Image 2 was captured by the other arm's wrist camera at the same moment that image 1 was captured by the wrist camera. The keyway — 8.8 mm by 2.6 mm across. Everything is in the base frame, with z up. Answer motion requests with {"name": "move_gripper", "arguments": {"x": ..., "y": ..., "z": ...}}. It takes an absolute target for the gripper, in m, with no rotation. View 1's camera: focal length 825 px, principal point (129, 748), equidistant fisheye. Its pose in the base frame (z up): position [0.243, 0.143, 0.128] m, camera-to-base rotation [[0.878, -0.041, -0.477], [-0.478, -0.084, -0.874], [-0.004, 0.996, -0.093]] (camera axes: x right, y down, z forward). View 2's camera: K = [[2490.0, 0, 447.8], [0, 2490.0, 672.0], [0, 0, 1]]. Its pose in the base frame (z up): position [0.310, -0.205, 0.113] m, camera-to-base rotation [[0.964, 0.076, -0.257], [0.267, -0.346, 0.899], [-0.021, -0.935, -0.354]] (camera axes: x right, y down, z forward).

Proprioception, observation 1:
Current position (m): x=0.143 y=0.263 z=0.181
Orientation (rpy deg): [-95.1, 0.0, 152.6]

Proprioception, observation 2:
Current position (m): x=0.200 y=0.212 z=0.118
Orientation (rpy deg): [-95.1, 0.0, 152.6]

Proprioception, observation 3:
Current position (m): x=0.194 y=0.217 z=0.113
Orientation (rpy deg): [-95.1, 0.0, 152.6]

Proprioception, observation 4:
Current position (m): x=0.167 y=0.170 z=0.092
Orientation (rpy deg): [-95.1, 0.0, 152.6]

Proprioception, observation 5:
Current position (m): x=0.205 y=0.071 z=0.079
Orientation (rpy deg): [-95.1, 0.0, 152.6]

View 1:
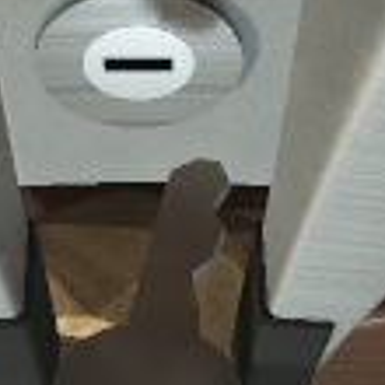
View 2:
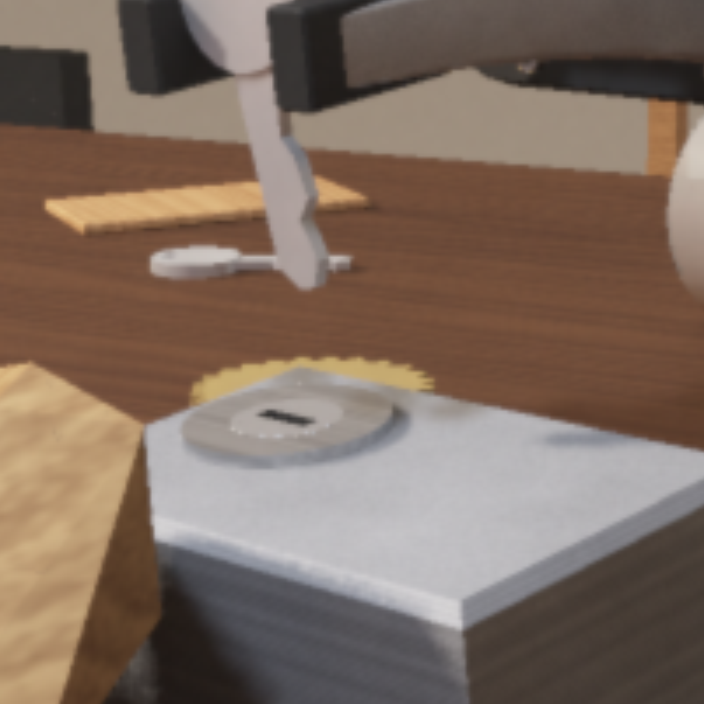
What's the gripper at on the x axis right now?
0.205
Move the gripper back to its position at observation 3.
{"name": "move_gripper", "arguments": {"x": 0.194, "y": 0.217, "z": 0.113}}
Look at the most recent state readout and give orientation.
[-95.1, 0.0, 152.6]
